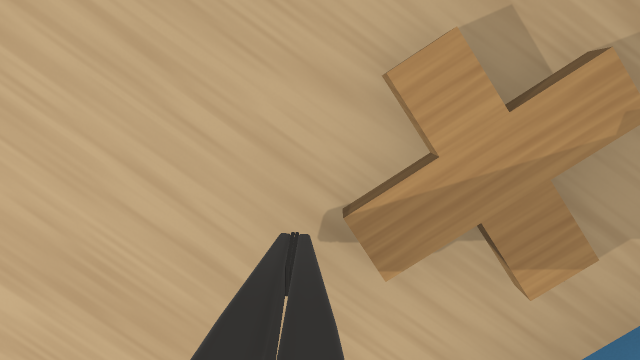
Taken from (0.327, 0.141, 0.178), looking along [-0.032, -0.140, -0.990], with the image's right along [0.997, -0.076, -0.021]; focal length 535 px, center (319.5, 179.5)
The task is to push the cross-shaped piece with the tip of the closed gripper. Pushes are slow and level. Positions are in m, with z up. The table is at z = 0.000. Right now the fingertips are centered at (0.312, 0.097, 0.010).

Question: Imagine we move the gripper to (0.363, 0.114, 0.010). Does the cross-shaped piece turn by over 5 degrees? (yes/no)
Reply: no

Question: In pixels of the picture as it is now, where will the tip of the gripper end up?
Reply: (448, 183)

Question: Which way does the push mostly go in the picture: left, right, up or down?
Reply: right
